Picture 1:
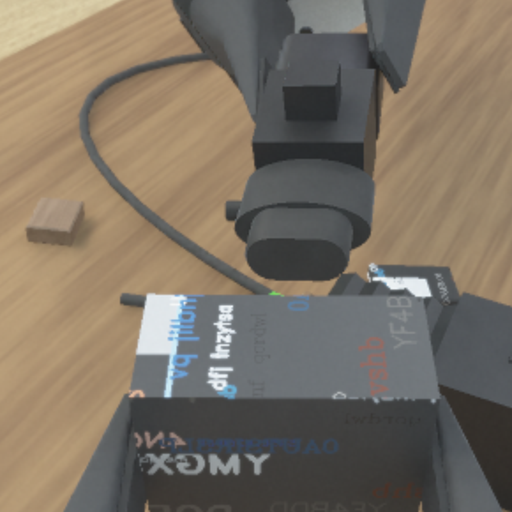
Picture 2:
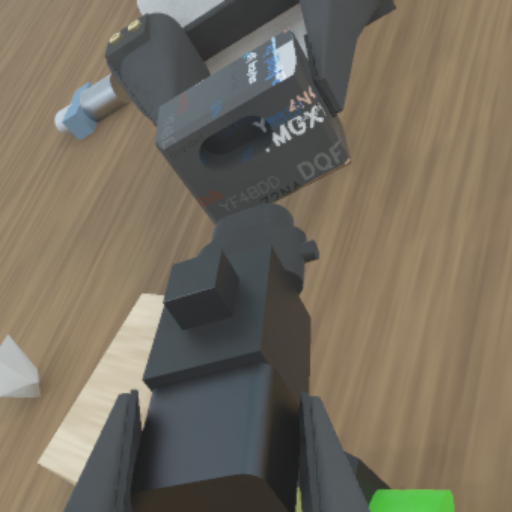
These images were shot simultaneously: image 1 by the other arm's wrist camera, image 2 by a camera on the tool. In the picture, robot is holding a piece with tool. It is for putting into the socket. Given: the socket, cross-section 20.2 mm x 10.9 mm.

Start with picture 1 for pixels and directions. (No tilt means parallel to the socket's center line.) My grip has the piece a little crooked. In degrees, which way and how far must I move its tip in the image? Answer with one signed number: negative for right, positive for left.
-7.4°

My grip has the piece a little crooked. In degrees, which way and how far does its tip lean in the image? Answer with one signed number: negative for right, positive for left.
7.4°

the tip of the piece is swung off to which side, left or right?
left

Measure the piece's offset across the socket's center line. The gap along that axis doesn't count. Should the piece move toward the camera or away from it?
toward

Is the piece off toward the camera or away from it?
away
